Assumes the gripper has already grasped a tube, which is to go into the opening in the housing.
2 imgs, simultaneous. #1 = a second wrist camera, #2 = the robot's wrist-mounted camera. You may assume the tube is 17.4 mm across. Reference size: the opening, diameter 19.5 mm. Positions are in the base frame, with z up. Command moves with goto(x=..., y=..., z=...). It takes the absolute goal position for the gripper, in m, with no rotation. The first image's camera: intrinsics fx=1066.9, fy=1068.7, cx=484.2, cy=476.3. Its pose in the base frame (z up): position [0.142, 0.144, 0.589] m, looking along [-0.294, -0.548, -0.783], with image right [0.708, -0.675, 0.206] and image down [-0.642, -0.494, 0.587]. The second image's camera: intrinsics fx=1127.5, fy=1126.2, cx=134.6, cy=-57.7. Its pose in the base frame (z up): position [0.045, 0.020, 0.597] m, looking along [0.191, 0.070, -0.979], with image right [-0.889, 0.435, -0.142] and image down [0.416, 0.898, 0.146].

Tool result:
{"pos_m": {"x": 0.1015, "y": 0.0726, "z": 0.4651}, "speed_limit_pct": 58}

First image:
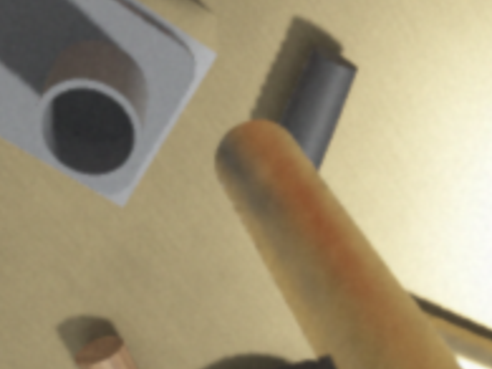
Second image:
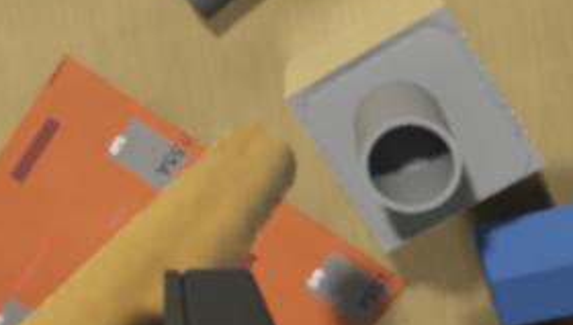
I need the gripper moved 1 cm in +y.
goto(x=0.1015, y=0.0826, z=0.4651)
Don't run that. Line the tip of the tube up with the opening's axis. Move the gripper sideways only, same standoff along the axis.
goto(x=0.0745, y=0.0960, z=0.4651)
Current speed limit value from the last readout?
58%
